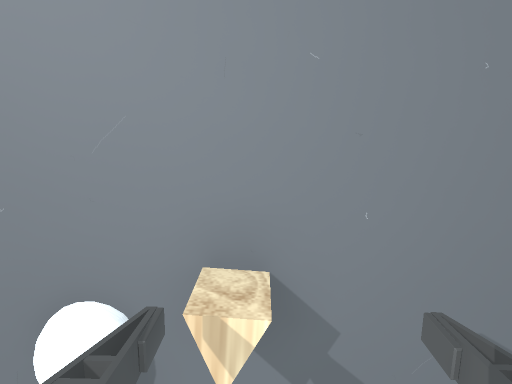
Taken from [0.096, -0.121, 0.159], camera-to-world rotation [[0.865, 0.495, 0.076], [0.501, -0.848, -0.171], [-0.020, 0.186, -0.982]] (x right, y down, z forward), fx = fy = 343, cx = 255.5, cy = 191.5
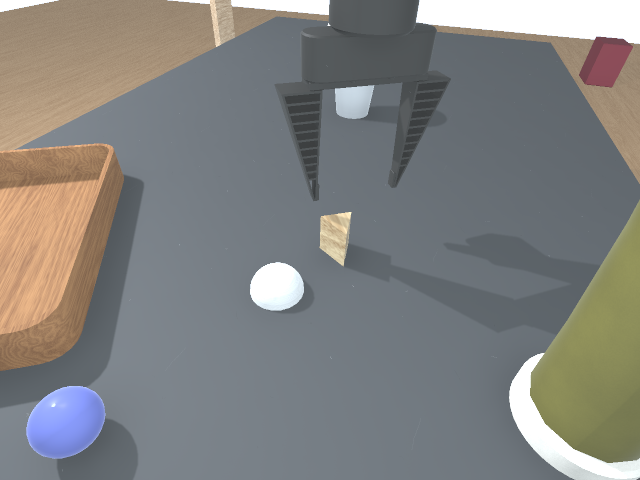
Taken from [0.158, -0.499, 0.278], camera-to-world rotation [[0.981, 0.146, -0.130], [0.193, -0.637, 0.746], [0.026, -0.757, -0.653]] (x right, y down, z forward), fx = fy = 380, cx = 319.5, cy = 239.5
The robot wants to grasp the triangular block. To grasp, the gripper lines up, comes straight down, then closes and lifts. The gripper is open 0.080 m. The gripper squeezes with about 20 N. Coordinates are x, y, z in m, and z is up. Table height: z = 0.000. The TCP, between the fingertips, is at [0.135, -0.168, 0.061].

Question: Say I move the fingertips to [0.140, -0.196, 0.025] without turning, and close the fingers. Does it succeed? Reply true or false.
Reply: true

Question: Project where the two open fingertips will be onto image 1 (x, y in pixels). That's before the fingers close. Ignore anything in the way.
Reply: [170, 330] and [356, 334]

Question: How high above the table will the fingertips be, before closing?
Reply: 0.025 m

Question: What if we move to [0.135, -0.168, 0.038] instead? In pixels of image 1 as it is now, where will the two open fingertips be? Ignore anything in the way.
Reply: [181, 287] and [394, 291]
